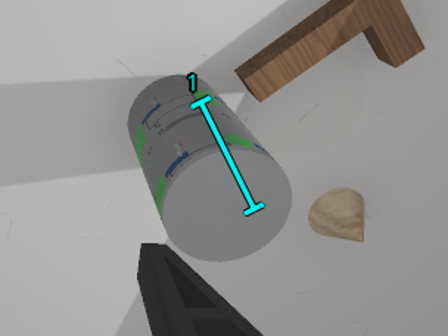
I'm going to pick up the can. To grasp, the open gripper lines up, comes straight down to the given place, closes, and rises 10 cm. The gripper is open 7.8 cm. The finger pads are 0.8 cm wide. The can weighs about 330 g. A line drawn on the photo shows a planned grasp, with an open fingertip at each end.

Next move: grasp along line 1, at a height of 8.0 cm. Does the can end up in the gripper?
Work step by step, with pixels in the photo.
Open fingertips: (200, 102) and (254, 208)
Way in: clear.
The fingers overlap it by 4.2 cm from their tips.
Width at the pads: 6.2 cm
Once gripped, the pads press on it about 15° from head-on.
Weight: about 330 g
Center of mass: (197, 157), 1.5 cm horizontally from the middle of where it's gripped
The pads can hold that.
Answer: Yes.
